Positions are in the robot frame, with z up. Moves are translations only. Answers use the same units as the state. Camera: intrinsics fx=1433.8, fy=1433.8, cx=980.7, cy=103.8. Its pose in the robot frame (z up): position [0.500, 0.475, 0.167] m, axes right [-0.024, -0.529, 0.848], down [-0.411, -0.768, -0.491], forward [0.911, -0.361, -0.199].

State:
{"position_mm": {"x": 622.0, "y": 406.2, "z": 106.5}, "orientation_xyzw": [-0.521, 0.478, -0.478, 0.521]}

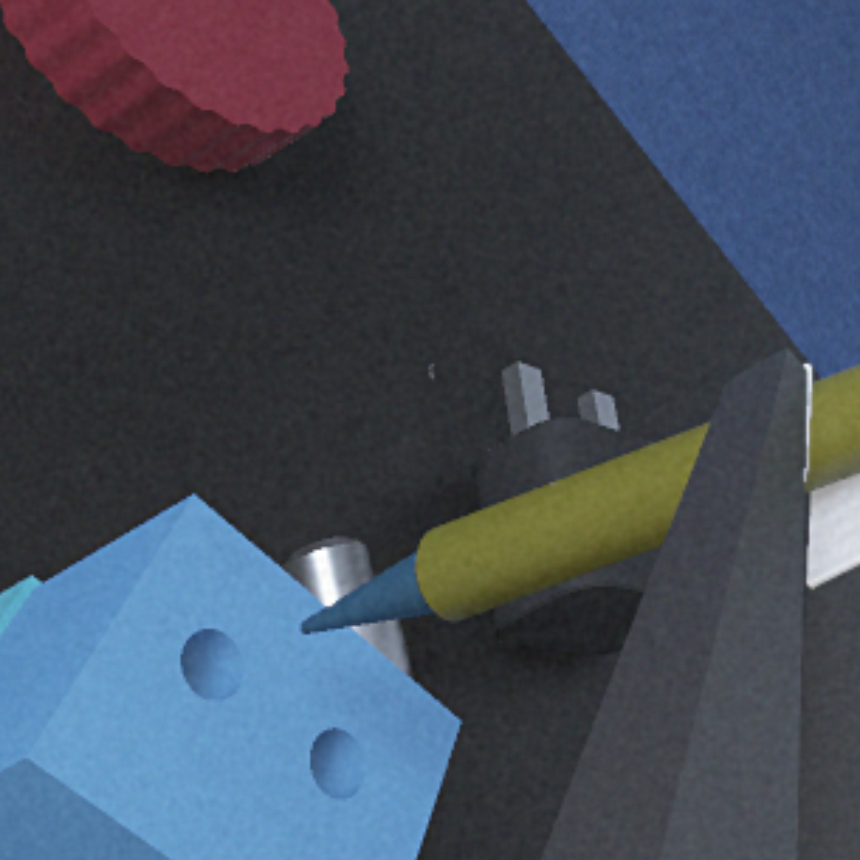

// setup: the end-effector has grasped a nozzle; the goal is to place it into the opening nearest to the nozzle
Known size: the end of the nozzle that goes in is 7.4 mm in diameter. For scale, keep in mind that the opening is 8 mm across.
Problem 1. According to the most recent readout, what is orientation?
[-0.521, 0.478, -0.478, 0.521]
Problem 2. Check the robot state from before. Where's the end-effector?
{"x": 622.0, "y": 406.2, "z": 106.5}
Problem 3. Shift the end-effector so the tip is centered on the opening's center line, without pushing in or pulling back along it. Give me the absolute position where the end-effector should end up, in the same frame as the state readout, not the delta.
{"x": 618.6, "y": 409.4, "z": 106.5}
